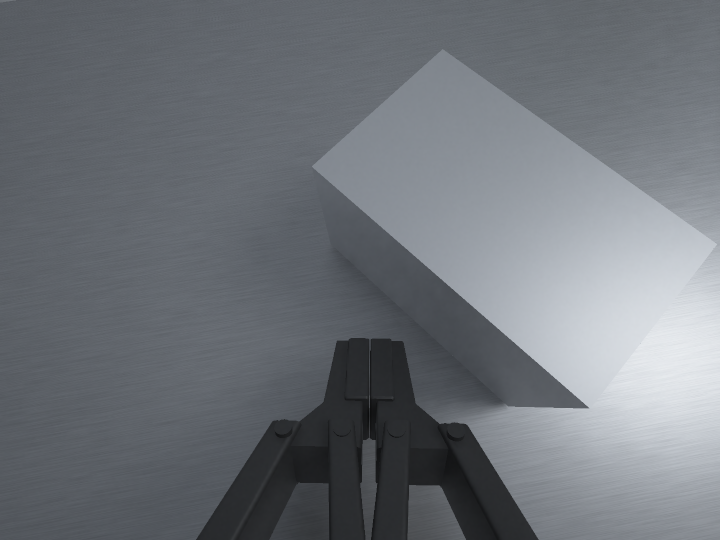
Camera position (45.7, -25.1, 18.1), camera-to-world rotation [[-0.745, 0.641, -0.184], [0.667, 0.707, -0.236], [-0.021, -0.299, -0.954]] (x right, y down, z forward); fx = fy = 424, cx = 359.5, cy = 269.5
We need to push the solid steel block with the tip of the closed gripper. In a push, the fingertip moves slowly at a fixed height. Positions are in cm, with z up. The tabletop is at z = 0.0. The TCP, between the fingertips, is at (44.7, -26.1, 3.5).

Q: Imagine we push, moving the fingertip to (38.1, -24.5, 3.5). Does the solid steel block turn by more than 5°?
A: Yes

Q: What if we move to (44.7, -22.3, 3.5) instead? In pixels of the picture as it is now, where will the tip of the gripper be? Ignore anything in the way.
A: (450, 450)

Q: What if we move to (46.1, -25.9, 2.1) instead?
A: (344, 393)

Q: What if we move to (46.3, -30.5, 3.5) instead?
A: (254, 295)

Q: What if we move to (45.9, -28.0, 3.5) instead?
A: (308, 340)

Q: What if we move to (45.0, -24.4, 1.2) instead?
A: (395, 403)
